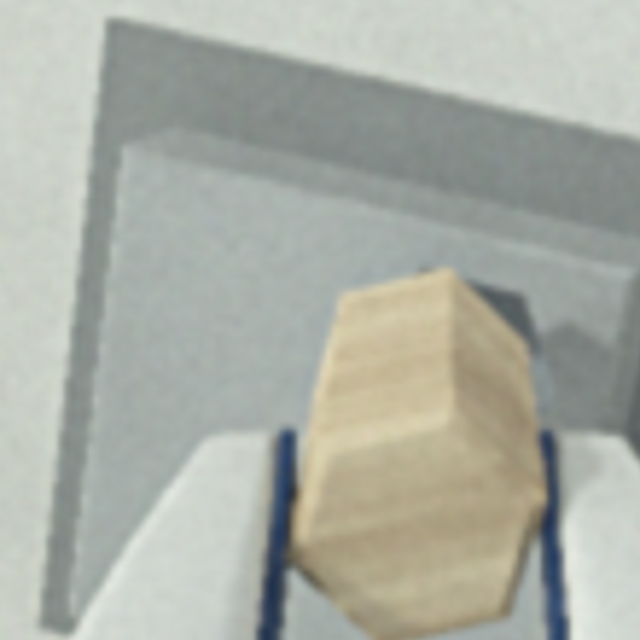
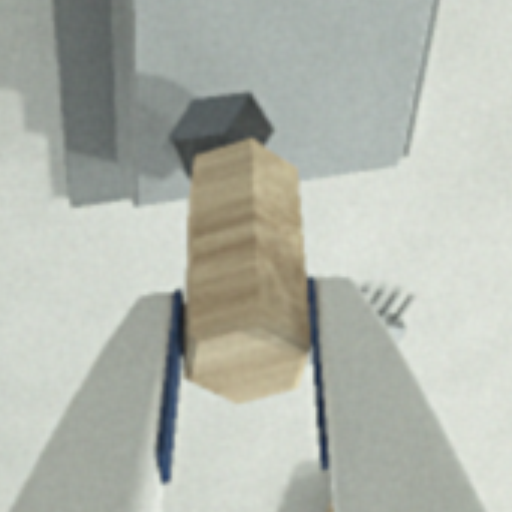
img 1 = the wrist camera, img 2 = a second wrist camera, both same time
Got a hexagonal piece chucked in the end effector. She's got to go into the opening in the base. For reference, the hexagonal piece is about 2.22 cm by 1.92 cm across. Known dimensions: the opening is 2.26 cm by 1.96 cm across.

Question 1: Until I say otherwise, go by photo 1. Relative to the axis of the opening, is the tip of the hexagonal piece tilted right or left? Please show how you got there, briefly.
Tip at (420, 367)
30 mm back along its center line: (417, 467)
If it were straight, that would be at (321, 450)
The difference has a component of 91.2 px right
At about 10.79 px/mm, that's 91.2 / 10.79 = 8.5 mm
Its rear end leans asin(8.5 / 30) = 16° that way, so its tip points left
Answer: Left

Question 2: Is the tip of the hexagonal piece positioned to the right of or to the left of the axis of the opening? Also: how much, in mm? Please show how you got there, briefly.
Tip at (420, 367), opening at (456, 369)
Gap along the axis ≈ 10.6 mm
Pushed straight in, it lands at (448, 343)
Its miss has a component of 7.5 px left
Scale that way ≈ 9.04 px/mm
Offset = 7.5 / 9.04 = 0.8 mm
Answer: 0.8 mm left

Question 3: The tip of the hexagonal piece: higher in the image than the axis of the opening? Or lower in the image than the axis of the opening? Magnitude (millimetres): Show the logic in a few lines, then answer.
Tip at (420, 367), opening at (456, 369)
Gap along the axis ≈ 10.6 mm
Pushed straight in, it lands at (448, 343)
Its miss has a component of 25.7 px toward the top of the picture
Scale that way ≈ 9.12 px/mm
Offset = 25.7 / 9.12 = 2.8 mm
Answer: 2.8 mm higher

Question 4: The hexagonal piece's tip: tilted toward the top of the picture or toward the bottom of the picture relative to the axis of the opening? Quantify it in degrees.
2 degrees up
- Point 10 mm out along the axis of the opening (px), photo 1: (429, 393)
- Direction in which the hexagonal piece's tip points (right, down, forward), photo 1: [-0.02, -0.36, 0.93]
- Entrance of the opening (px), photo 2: (219, 138)
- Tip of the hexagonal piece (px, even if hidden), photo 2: (242, 181)
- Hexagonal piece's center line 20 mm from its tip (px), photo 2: (244, 254)
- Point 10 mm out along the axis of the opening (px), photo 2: (235, 169)
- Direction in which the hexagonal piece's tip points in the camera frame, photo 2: [-0.04, -0.73, 0.68]
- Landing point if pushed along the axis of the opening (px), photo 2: (225, 148)

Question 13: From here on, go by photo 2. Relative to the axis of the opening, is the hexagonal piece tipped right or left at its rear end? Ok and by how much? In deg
15 degrees left

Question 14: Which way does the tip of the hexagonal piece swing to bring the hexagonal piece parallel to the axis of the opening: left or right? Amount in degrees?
15 degrees left
